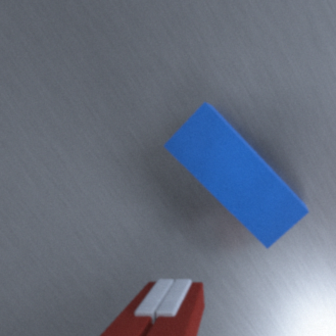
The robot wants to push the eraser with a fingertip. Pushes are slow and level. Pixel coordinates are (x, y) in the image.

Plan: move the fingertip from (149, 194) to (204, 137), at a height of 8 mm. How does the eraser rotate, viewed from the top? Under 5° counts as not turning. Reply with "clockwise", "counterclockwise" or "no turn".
clockwise
